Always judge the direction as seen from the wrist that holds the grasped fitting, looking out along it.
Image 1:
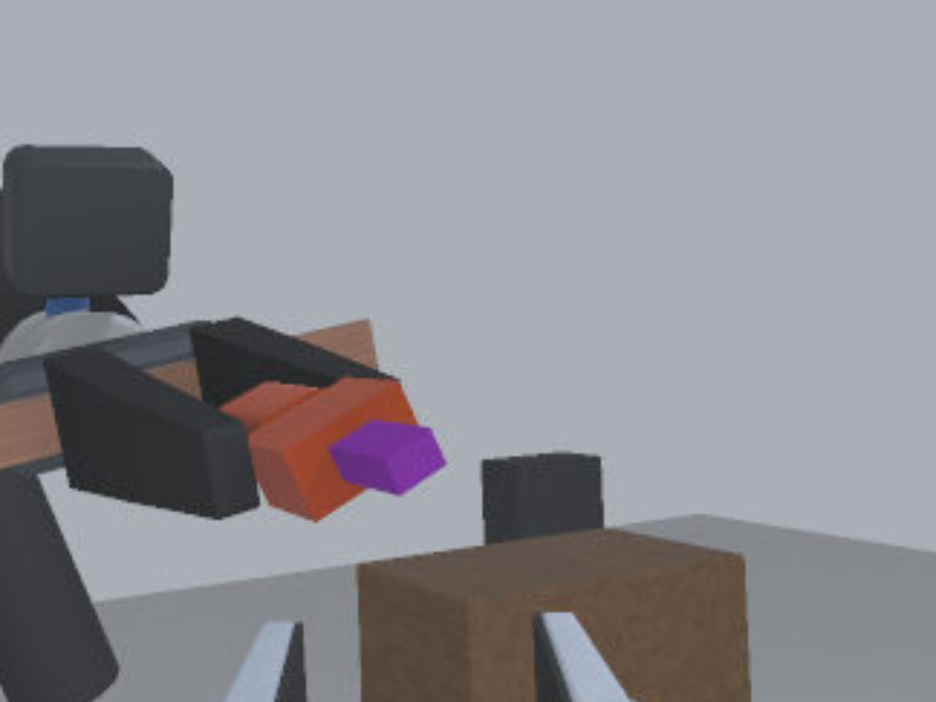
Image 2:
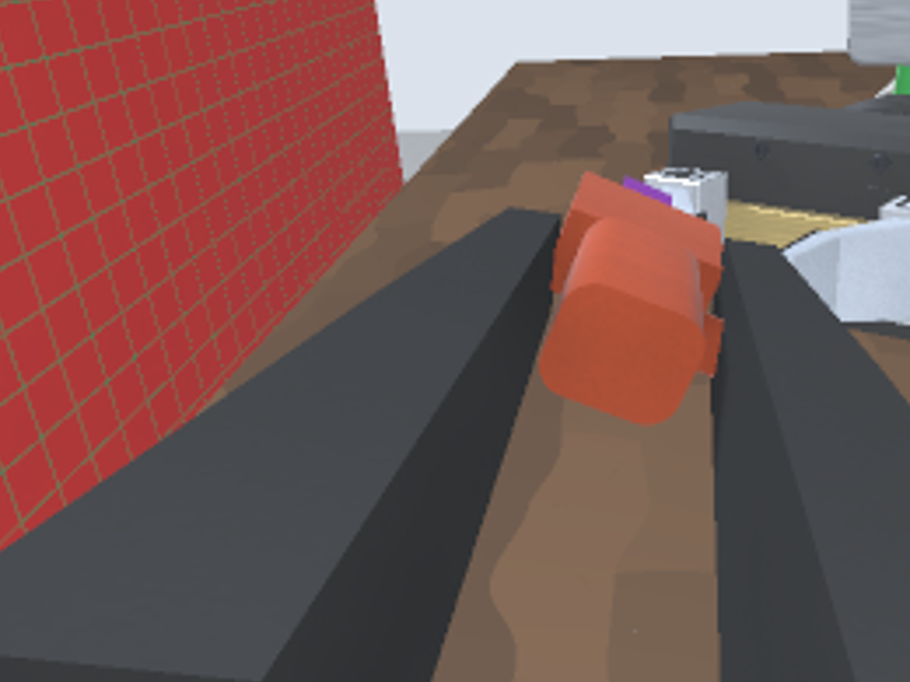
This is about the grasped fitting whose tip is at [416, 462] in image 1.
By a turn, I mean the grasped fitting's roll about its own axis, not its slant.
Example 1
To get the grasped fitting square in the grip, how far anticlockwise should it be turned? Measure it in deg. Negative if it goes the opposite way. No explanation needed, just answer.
15
